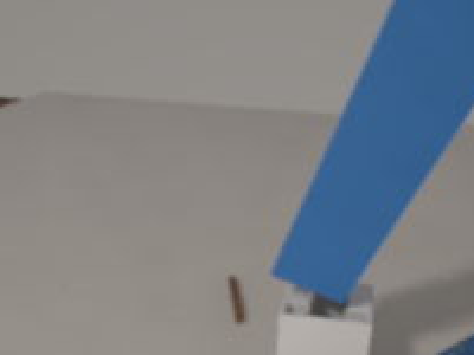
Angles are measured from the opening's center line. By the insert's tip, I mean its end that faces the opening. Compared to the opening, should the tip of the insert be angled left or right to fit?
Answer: Right.
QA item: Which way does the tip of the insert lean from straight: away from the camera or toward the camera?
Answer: The tip leans 26° away from the camera.
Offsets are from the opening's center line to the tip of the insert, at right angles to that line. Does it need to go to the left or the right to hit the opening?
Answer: right
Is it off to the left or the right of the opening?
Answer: left
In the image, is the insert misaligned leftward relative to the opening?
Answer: Yes
